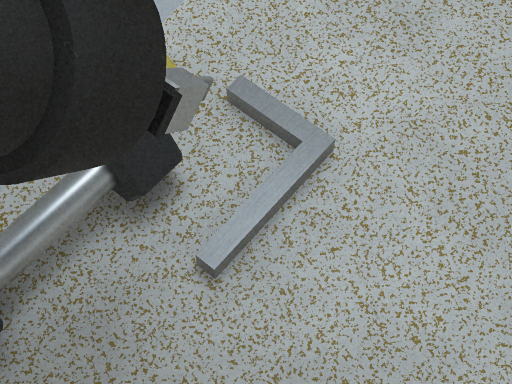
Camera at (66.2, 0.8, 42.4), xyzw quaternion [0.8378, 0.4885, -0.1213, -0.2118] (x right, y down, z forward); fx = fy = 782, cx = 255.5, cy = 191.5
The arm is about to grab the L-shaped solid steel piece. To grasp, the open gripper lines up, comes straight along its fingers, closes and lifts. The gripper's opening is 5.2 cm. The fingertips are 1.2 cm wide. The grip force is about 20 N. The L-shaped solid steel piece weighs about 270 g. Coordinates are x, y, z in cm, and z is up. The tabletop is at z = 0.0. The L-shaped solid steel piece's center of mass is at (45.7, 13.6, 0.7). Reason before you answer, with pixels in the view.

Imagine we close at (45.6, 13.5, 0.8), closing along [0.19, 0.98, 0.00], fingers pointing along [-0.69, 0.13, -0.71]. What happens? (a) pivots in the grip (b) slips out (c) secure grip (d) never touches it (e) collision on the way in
Open fingertips: (226, 178) and (306, 155)
Their height above the table: 0.8 cm
Way in: a finger hits the L-shaped solid steel piece at (313, 162).
Answer: e
